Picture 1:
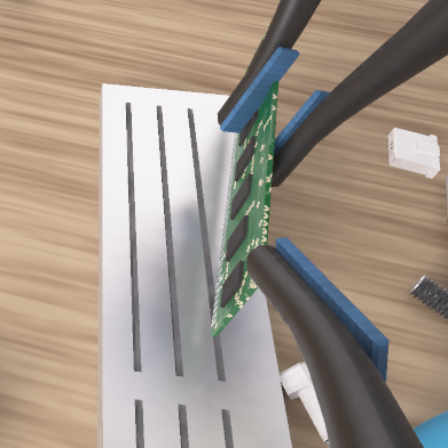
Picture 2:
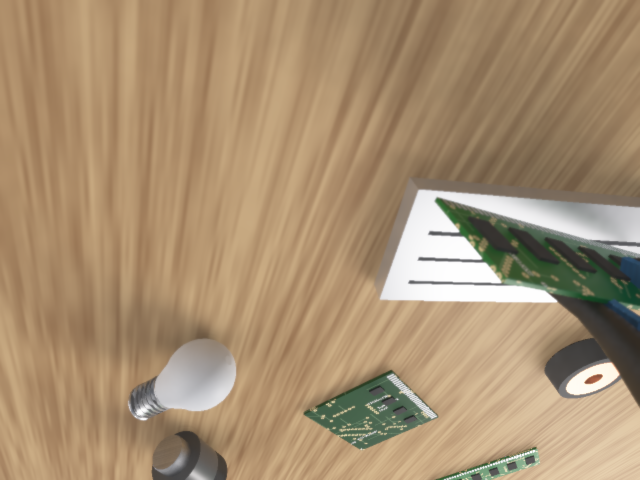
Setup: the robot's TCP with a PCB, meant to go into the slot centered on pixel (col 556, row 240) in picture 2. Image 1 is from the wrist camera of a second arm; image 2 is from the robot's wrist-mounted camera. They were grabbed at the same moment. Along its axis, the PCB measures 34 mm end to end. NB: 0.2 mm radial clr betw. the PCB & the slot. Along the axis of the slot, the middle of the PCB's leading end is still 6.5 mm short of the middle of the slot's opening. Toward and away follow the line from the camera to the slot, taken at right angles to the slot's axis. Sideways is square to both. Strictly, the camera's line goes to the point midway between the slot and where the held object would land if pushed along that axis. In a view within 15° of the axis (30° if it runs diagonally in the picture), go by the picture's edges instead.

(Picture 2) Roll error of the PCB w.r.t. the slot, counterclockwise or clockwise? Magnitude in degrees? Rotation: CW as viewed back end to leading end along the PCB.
Clockwise, 12°
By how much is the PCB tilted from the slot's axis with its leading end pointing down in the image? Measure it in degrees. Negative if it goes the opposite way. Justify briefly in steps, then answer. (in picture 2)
Leading end at (558, 233)
20 mm back along its center line: (607, 273)
If it were straight, that would be at (605, 274)
The difference has a component of 1.9 px up in the image
At about 4.01 px/mm, that's 1.9 / 4.01 = 0.5 mm
Its back end leans asin(0.5 / 20) = 1° that way, so its leading end points down in the image
So: 1
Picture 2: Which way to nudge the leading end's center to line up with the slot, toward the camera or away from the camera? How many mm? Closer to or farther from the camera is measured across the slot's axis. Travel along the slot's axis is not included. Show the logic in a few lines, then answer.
Picture 2: leading end at (558, 233), slot at (556, 240)
Picture 1: leading end at (230, 191), slot at (203, 223)
Let g be the gap along the axis, d the offset away from picture 2's camera, and s the offset downward in picture 2
s ≈ -2.1 mm
In picture 2 it looks -1.1 mm out along the axis: 0.81 g + 0.59 d + 0.01 s = -1.1
In picture 1 it looks 12.5 mm out along the axis: 0.62 g - 0.78 d + 0.03 s = 12.5
Solving: g = 6.6 mm, d = -10.9 mm
So: Away, 10.9 mm
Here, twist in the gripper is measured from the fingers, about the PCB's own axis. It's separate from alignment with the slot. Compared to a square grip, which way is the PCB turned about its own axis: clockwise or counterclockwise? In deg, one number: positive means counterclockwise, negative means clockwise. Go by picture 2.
-29
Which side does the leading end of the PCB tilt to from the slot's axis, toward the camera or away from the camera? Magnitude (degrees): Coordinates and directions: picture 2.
Toward, 1°
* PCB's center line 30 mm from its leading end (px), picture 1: (267, 129)
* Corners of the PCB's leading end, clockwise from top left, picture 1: (240, 87), (244, 88), (217, 329), (211, 327)
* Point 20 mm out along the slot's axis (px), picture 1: (223, 184)
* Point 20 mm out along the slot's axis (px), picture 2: (597, 278)
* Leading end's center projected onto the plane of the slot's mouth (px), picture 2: (546, 222)
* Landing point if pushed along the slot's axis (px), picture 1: (223, 203)
